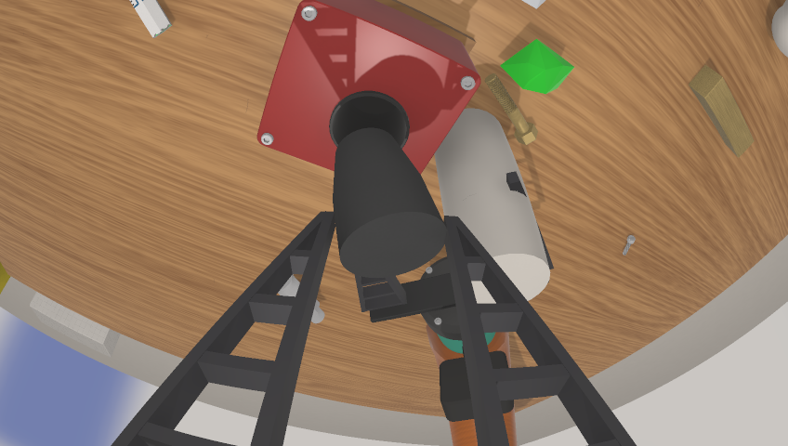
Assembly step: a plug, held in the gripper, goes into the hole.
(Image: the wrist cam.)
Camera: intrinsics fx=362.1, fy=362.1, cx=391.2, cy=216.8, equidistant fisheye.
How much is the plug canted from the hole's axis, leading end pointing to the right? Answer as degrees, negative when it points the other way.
-16

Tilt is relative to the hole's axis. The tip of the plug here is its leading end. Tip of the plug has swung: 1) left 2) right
1

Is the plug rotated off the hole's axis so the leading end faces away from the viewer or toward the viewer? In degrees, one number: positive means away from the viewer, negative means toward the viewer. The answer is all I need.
-5

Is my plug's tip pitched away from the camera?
No.

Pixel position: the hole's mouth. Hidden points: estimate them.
(369, 129)

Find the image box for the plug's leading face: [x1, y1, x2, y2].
[335, 128, 396, 176]

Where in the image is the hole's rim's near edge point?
(373, 96)

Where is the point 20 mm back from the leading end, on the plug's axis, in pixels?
(377, 189)

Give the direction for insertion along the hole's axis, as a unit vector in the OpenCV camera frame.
[0.02, -0.69, 0.72]

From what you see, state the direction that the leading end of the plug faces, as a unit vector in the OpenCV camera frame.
[-0.23, -0.76, 0.61]

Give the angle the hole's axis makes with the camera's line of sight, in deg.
30°

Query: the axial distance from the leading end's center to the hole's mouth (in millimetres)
19.8 mm

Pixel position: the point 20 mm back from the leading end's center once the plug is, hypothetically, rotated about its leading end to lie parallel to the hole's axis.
(362, 185)

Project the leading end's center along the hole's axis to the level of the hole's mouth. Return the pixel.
(370, 128)

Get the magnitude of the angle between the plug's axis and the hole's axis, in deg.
16°
